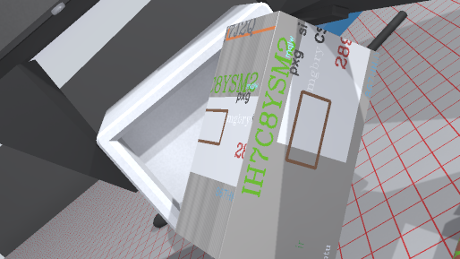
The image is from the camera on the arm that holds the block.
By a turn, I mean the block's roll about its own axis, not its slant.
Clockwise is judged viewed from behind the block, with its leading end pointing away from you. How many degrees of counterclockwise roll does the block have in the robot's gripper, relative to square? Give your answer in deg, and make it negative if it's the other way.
-9

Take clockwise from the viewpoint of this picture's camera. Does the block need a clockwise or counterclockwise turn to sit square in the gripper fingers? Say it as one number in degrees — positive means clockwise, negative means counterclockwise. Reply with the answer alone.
-9

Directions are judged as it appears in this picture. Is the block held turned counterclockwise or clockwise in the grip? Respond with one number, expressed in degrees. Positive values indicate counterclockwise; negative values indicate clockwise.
-9
